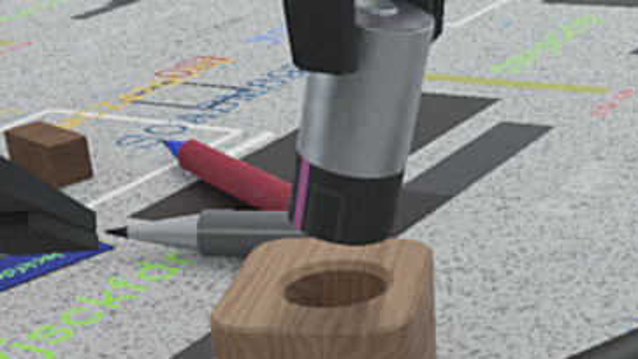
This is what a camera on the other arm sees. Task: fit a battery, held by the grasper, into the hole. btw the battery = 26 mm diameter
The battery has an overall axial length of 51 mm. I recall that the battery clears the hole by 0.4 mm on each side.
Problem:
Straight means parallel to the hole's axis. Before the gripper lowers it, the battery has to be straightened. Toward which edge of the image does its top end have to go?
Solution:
Left
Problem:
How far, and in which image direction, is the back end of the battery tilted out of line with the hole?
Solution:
13° to the right
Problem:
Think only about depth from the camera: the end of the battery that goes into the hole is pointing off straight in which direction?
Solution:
Away from the camera
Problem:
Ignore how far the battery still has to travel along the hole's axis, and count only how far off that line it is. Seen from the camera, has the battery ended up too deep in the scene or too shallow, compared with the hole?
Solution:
Too shallow
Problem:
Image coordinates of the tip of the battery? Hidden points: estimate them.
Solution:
[340, 222]
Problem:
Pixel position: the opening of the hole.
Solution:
[334, 282]
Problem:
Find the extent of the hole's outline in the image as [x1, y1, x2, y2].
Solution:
[282, 262, 386, 304]
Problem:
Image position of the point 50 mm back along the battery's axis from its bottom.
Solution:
[376, 10]
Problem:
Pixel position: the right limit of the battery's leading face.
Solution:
[393, 228]
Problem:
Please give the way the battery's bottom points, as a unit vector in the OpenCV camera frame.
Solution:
[-0.15, 0.78, 0.61]
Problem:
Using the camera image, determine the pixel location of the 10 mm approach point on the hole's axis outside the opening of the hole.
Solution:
[331, 245]
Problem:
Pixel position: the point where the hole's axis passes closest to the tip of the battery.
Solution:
[328, 210]
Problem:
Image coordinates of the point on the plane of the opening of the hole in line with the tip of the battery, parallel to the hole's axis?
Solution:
[345, 295]
